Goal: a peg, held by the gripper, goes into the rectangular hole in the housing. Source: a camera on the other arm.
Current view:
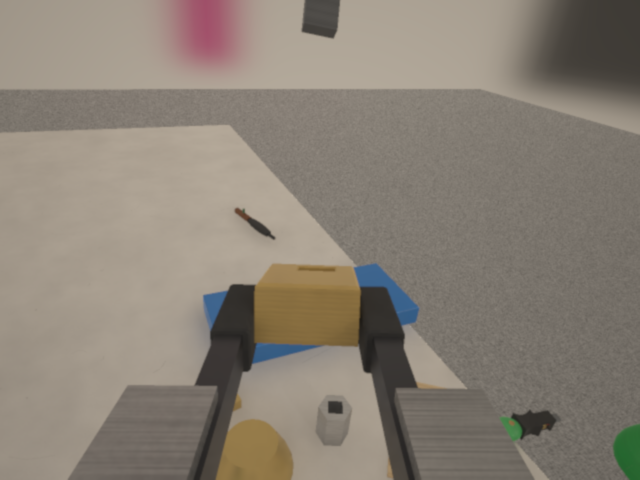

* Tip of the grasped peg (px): [319, 31]
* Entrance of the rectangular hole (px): [316, 268]
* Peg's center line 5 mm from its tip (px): [320, 14]
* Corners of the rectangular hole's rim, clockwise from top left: [299, 266], [334, 267], [335, 271], [297, 270]
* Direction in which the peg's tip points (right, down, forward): [-0.09, 0.99, -0.08]
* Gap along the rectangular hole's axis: 70 mm
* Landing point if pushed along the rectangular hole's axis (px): [312, 266]
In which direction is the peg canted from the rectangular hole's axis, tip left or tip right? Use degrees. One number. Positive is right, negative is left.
-4
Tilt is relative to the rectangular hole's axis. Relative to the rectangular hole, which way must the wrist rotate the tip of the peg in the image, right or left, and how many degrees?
Right, 4 degrees
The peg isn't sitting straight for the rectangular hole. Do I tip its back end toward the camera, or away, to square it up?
Toward
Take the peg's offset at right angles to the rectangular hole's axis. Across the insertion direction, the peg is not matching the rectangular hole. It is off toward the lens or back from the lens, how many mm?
Back from the lens, 3 mm.
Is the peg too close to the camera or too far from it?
Too far
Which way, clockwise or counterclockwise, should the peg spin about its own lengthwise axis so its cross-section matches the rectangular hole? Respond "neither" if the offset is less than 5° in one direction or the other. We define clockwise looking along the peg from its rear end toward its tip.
Clockwise
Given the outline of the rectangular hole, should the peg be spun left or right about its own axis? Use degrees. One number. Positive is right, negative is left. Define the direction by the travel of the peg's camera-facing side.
-13
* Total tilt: 13°
